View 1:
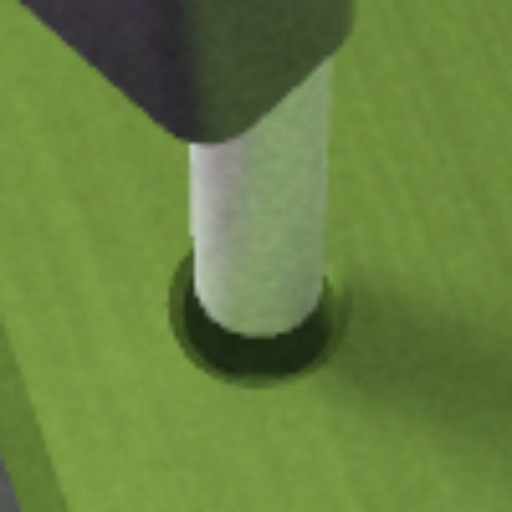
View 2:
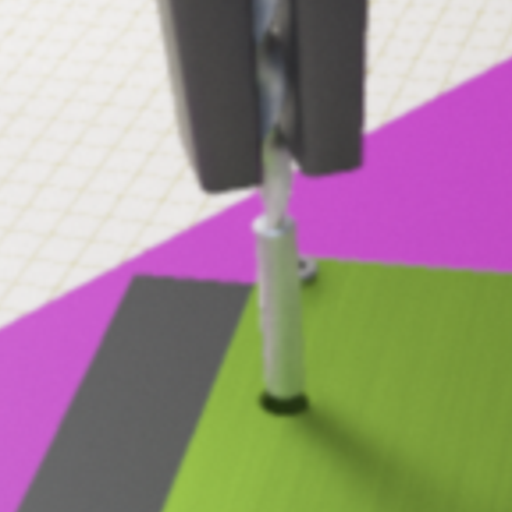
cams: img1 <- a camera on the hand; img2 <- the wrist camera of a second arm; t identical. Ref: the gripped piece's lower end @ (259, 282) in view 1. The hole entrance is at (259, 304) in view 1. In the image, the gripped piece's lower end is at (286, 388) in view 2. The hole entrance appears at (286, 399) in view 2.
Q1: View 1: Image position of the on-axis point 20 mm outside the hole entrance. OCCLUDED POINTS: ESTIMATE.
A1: (259, 83)

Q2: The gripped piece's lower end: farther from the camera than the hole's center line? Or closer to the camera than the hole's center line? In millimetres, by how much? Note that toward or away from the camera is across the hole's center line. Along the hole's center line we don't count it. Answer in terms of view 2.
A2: Farther, 0.2 mm

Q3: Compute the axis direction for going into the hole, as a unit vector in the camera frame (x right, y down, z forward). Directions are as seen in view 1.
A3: [0.00, 0.41, 0.91]

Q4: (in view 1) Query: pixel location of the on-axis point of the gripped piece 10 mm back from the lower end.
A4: (259, 176)

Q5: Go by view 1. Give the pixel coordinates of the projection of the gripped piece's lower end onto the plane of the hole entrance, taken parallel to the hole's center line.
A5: (259, 300)

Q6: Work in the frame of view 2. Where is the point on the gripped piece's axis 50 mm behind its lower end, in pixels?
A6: (264, 56)

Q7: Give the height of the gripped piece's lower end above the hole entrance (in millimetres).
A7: 1.8 mm

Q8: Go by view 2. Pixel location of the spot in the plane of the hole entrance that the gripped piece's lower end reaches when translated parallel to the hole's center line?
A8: (286, 398)

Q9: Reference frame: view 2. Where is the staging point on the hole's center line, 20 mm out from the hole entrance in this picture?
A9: (278, 276)
